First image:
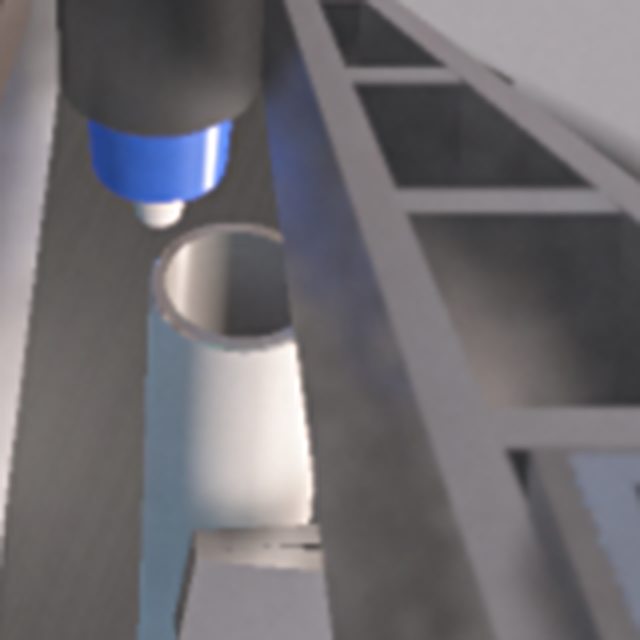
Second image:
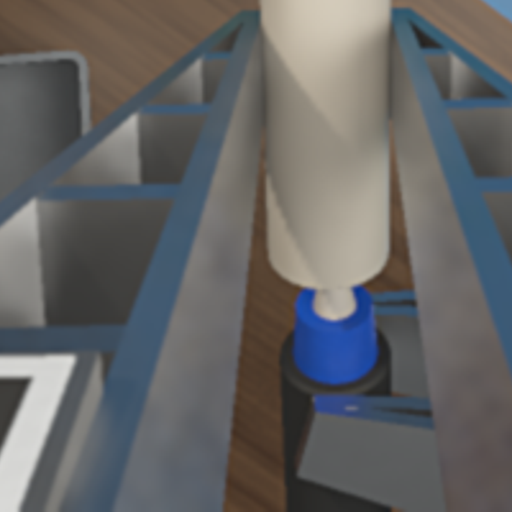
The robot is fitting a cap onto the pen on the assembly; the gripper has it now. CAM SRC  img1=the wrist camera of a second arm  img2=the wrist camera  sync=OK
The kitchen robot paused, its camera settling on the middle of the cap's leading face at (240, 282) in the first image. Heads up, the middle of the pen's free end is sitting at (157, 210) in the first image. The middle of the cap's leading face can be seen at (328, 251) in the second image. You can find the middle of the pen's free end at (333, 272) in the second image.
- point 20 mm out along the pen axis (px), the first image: (156, 371)
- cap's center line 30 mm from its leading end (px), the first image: (225, 505)
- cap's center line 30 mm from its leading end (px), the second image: (326, 61)
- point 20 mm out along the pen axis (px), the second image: (331, 159)
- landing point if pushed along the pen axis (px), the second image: (329, 308)
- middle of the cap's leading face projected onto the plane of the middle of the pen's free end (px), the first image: (243, 200)
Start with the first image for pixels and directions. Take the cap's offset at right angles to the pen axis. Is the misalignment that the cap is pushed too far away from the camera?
Yes
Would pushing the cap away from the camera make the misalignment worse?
Yes
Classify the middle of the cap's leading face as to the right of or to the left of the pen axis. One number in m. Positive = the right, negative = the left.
0.008
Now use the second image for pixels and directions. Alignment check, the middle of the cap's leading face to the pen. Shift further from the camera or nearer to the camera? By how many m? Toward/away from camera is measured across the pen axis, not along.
further, 0.008 m
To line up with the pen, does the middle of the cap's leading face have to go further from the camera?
yes
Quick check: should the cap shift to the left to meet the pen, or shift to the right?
It should shift to the right.
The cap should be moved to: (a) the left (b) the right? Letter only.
b
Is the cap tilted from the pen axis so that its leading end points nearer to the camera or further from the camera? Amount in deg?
nearer, 1°
